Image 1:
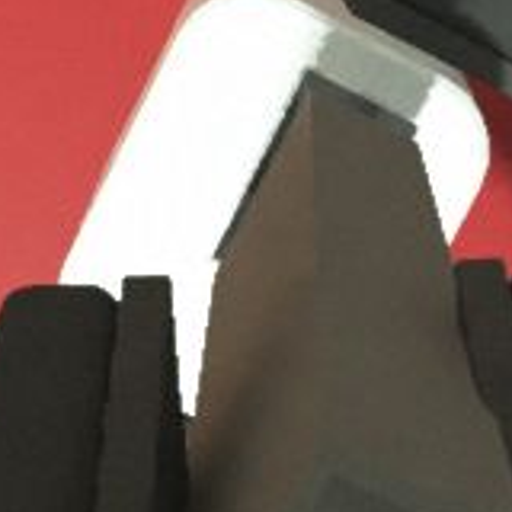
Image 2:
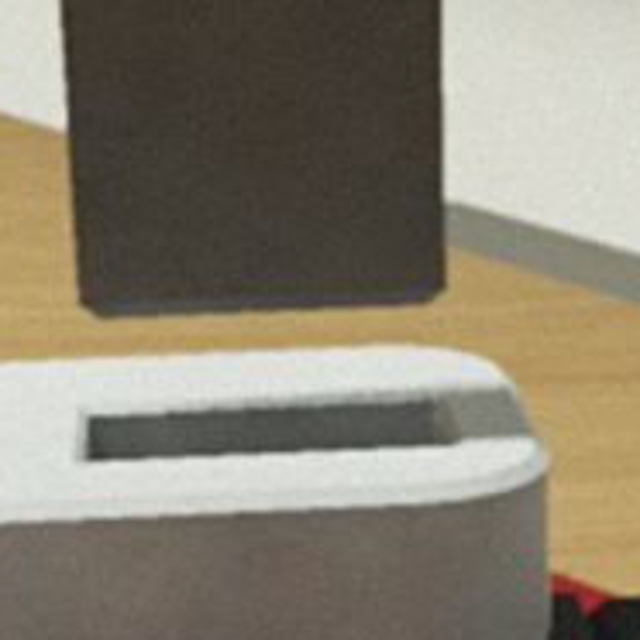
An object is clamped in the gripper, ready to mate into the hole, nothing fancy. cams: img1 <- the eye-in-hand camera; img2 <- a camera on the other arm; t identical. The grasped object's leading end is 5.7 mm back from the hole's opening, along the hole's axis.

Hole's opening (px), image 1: (315, 193)
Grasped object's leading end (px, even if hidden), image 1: (315, 208)
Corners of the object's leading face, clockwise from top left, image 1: (315, 100), (403, 146), (316, 312), (228, 269)
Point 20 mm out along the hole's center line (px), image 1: (317, 250)
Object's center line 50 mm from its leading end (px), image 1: (322, 392)
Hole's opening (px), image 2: (264, 424)
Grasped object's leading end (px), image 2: (259, 294)
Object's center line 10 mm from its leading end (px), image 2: (250, 55)
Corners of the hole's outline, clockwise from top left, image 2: (86, 405), (433, 390), (454, 444), (81, 461)
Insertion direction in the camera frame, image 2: [0.03, 0.92, 0.40]
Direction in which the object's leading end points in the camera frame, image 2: [0.03, 0.92, 0.40]
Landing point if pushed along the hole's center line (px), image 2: (264, 424)
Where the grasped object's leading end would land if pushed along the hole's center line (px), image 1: (315, 193)
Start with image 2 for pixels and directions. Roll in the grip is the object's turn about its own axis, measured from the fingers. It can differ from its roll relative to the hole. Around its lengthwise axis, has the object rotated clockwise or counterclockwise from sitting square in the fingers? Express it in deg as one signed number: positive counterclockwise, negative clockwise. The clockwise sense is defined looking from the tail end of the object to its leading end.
-30
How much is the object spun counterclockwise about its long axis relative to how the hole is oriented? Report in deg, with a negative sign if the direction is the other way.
0
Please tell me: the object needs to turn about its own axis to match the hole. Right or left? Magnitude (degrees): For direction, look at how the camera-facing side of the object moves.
0°
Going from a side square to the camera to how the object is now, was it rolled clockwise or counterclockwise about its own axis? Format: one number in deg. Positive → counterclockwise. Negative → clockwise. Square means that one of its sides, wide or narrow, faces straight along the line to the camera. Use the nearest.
2
